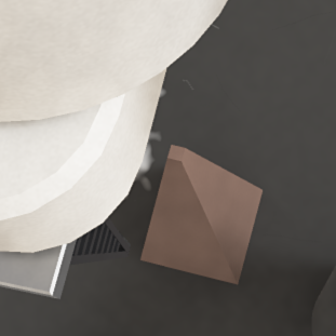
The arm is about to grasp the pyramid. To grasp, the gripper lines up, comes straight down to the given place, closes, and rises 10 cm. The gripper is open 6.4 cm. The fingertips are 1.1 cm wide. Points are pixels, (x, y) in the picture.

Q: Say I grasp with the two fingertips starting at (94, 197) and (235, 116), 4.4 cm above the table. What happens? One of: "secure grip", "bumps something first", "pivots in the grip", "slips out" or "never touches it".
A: slips out
